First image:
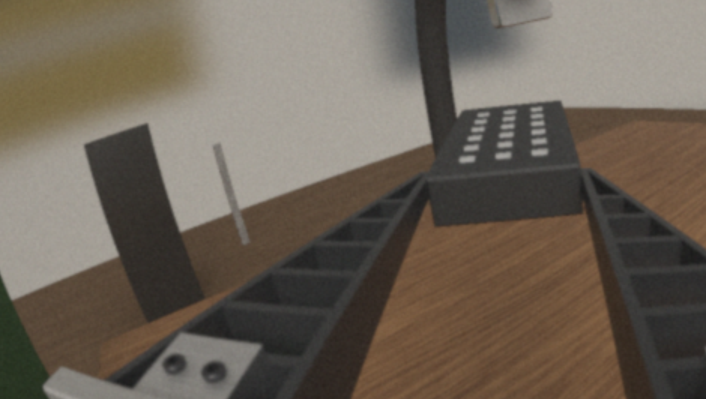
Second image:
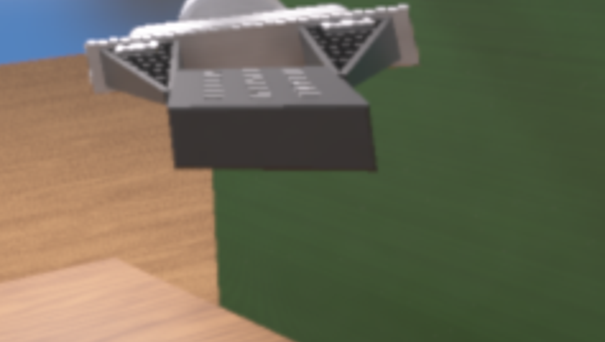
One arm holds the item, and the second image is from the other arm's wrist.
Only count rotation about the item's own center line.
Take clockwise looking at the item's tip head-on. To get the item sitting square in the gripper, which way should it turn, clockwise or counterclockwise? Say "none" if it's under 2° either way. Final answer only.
counterclockwise
